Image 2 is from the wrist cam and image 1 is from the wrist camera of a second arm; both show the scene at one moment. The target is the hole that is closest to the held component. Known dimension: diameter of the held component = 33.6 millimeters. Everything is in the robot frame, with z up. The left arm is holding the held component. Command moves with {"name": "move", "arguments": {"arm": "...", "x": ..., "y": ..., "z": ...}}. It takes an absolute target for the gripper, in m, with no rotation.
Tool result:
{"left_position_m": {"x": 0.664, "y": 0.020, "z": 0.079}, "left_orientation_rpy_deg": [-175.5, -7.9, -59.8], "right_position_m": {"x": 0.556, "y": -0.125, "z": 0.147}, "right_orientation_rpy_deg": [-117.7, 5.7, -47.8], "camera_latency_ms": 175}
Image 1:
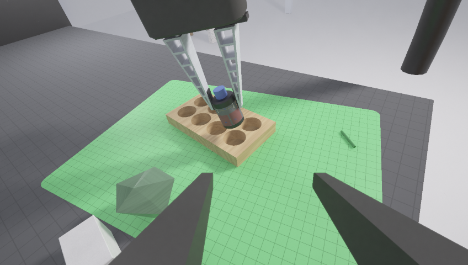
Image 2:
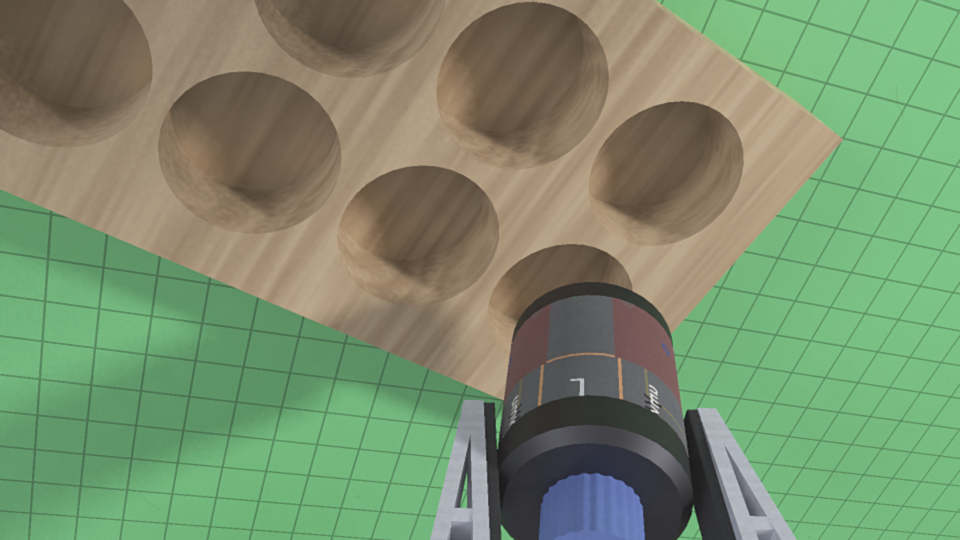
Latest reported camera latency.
175 ms
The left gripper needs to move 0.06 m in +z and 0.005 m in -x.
{"name": "move", "arguments": {"arm": "left", "x": 0.659, "y": 0.020, "z": 0.139}}
